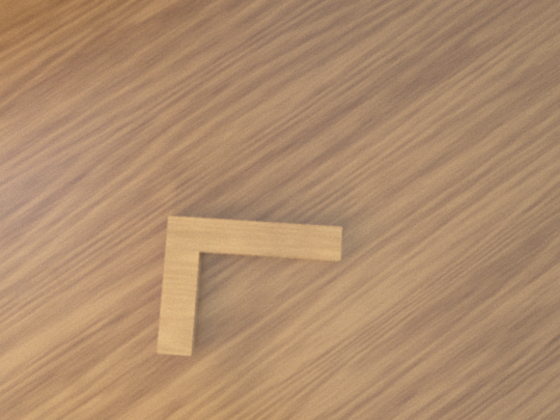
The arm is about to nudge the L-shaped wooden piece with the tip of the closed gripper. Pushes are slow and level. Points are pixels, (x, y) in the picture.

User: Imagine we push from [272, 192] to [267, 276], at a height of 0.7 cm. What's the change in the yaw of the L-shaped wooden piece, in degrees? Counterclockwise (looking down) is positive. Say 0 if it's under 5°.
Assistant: -31
